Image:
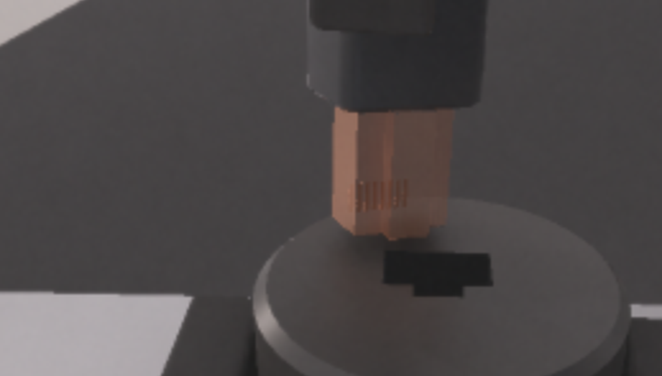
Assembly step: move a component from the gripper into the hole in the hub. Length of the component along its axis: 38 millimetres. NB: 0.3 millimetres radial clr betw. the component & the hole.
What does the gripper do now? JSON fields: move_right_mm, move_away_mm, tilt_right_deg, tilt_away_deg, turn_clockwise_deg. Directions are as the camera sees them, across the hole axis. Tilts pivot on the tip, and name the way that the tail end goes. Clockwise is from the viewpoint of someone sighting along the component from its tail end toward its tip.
{"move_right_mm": 5.7, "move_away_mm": -7.8, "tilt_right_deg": -1, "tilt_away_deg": -9, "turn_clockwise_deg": 26}
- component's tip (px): (389, 222)
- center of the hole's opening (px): (437, 268)
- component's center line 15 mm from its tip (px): (394, 97)
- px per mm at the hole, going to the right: 8.9
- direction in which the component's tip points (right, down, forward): [-0.09, 0.92, 0.38]
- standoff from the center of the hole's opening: 1.3 mm
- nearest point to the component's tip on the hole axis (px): (438, 258)
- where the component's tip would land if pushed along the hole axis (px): (389, 232)
